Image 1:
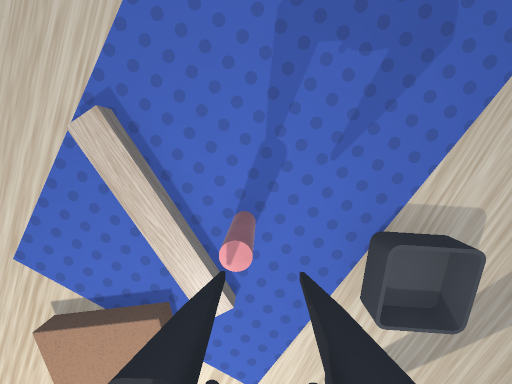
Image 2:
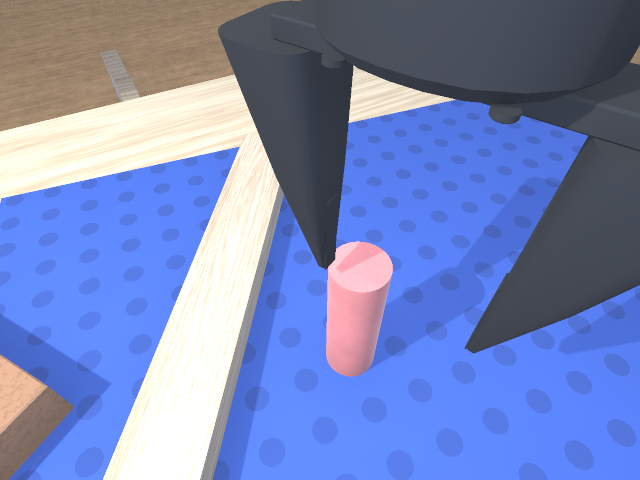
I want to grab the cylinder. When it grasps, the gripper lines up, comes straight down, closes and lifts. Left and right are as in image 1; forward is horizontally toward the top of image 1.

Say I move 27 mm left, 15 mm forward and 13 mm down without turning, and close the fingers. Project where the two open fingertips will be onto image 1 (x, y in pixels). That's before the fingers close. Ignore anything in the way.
(196, 249) and (265, 249)

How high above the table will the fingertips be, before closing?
79 mm

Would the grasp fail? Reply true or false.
false
